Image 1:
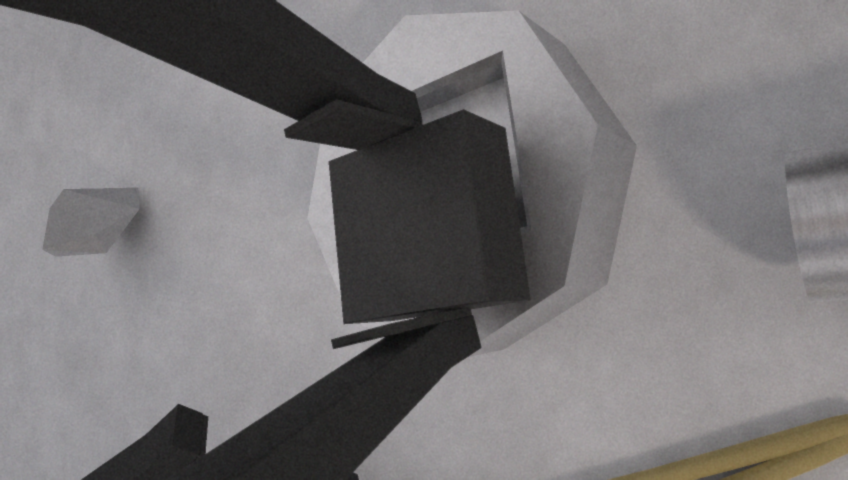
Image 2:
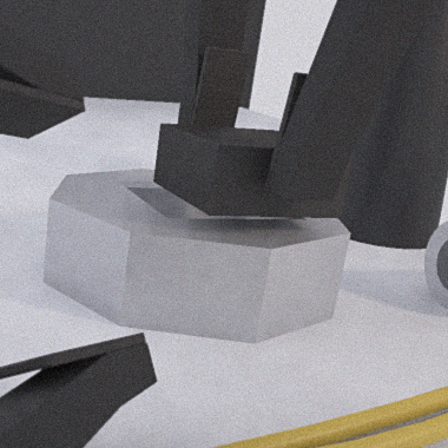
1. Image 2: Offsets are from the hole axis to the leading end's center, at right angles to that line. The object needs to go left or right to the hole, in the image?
Left

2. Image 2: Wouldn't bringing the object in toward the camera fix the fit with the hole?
No
